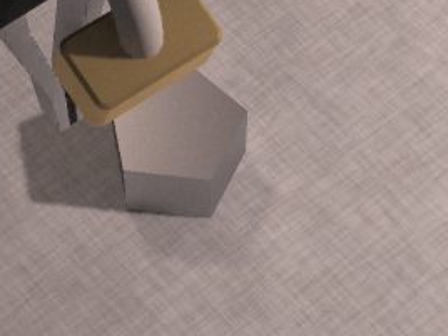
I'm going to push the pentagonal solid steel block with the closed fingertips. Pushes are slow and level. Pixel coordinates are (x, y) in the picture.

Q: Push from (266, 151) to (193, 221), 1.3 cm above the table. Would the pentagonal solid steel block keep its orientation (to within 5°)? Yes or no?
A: No
